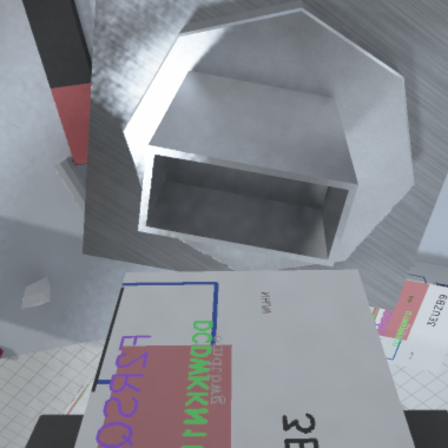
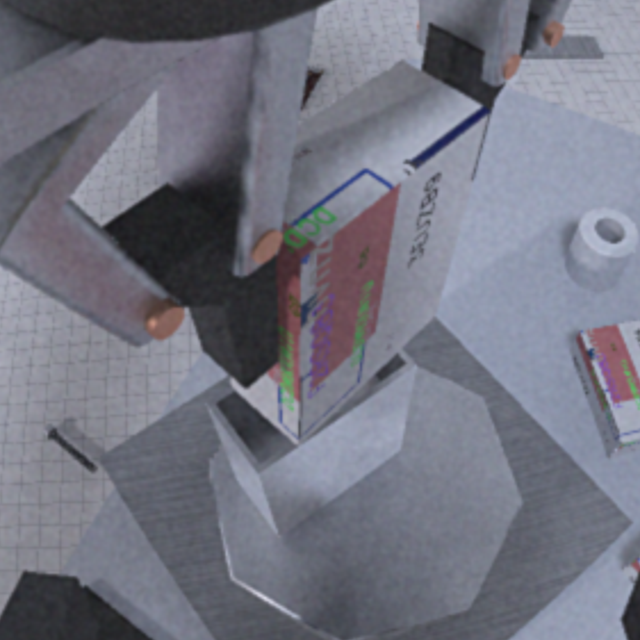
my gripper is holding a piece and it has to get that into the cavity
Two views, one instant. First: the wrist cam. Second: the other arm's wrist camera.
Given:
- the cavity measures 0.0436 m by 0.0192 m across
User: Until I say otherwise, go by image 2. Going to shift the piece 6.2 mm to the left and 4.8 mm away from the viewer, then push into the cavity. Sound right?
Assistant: No. Tilt the piece's tail end 4° to the left and 2° toward the viewer, pivoting on its leading end. Roll it 11° clockwise, as seen from its tail end. Then make that move, and slide it straight in.
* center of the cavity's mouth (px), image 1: (244, 208)
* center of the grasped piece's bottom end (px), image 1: (242, 308)
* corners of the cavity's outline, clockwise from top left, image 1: (153, 153), (349, 189), (327, 260), (145, 226)
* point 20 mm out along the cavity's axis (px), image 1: (237, 261)
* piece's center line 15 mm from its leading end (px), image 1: (243, 369)
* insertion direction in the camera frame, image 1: [0.07, -0.44, 0.90]
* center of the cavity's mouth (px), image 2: (312, 383)
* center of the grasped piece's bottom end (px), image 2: (338, 350)
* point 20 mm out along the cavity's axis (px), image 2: (308, 342)
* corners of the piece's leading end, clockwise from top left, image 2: (232, 387), (371, 268), (435, 315), (298, 447)
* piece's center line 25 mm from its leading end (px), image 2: (345, 277)
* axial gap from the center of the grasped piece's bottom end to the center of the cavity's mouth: 24.5 mm
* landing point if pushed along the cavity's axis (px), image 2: (338, 400)
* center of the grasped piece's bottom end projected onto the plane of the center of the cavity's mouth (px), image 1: (249, 237)
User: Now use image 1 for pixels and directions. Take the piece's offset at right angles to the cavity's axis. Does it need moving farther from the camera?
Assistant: No.
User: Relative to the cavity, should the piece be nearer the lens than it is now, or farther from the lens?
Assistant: Nearer
